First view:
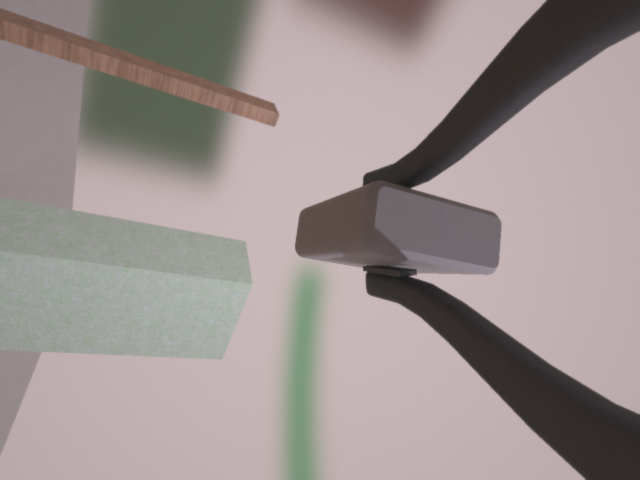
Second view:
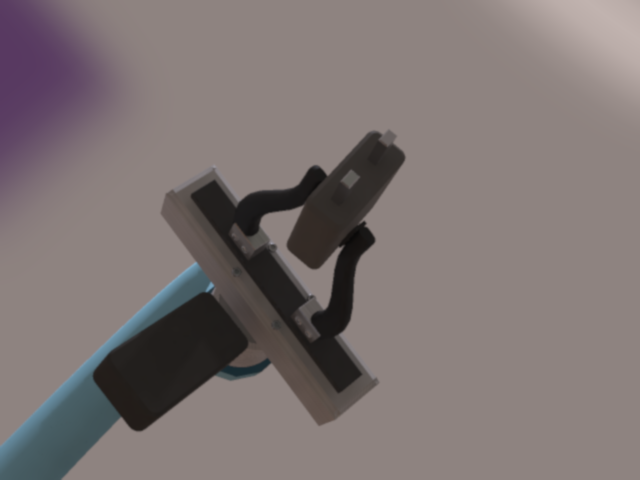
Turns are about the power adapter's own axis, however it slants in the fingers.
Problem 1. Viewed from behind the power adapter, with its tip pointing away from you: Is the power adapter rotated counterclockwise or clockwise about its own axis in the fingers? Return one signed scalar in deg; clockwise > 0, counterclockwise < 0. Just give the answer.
12

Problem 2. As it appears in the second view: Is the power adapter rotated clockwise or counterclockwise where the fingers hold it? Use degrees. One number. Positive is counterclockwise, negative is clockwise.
12

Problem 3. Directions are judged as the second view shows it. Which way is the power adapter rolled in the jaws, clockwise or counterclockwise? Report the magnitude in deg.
counterclockwise, 12°

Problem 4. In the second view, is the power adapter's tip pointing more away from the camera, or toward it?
toward

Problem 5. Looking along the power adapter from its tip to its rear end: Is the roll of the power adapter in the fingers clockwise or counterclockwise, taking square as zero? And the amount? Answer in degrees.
counterclockwise, 12°
